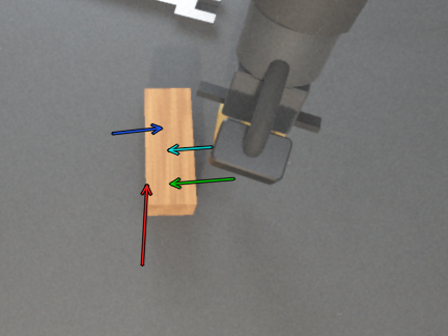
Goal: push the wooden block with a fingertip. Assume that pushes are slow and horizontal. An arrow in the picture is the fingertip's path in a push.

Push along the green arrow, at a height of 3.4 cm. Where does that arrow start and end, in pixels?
From [233, 178] to [171, 183]

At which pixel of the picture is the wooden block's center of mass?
[168, 151]

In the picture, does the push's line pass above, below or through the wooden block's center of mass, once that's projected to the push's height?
Below it

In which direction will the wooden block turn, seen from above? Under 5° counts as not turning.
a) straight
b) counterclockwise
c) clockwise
c
